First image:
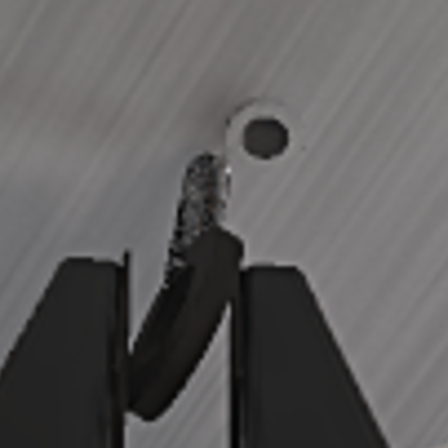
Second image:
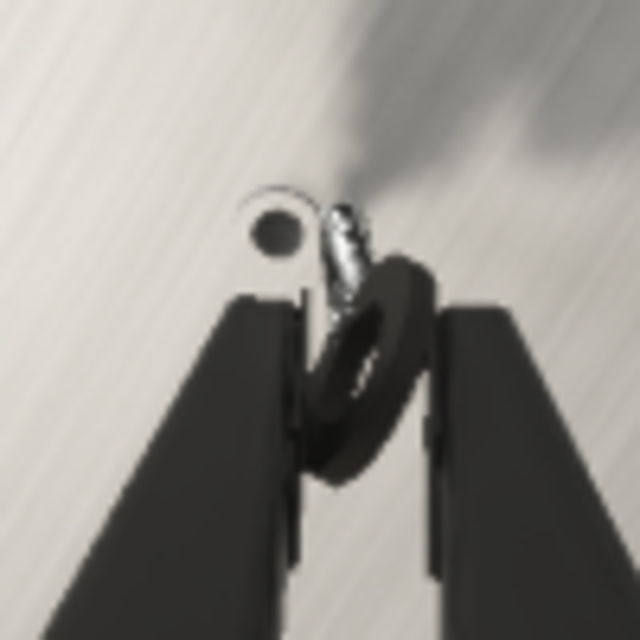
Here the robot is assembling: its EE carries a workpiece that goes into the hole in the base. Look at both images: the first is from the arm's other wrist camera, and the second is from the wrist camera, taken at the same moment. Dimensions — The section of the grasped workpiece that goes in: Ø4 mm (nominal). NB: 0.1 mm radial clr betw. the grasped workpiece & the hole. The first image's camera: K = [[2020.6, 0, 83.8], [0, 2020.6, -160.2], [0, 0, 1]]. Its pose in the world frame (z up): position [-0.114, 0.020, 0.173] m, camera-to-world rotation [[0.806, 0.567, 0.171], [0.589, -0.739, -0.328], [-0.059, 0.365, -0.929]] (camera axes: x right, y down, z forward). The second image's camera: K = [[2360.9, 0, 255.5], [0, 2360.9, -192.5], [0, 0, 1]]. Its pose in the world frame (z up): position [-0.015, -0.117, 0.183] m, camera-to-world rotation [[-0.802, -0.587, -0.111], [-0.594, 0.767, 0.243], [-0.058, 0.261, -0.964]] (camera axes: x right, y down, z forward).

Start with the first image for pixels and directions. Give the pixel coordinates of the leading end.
(208, 171)

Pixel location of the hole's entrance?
(265, 138)

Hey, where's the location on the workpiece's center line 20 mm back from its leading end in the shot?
(183, 302)

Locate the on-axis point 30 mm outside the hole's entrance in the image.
(274, 339)

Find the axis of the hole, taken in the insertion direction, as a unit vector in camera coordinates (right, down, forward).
[0.06, -0.36, 0.93]

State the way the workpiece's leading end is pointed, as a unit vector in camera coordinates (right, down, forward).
[0.15, -0.37, 0.92]

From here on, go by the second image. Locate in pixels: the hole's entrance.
(278, 234)

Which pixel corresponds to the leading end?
(341, 224)

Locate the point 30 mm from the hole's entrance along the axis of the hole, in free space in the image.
(255, 435)

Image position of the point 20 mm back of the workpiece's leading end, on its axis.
(363, 350)

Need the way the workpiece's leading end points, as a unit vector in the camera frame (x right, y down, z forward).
[-0.04, -0.26, 0.97]

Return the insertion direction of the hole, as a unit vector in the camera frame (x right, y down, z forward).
[0.06, -0.26, 0.96]

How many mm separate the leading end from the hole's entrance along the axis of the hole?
2 mm

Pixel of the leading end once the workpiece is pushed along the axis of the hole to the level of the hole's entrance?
(342, 211)

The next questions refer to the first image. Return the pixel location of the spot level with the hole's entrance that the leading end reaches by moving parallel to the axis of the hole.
(208, 157)

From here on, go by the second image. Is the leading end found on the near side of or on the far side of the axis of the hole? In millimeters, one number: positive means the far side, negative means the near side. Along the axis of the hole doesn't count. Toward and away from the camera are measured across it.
-2

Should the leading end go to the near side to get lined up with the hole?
No

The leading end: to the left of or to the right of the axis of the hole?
Right

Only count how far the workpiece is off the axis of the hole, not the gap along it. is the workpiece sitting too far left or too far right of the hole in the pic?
too far right

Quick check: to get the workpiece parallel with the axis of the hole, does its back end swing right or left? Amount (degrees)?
Left, 5°

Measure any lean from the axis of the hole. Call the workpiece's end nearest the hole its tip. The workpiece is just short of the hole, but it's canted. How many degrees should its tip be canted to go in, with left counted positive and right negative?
-5°

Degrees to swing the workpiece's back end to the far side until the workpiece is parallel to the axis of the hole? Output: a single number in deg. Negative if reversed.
1

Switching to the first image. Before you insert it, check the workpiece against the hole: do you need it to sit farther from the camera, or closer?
Closer

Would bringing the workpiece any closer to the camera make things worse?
No
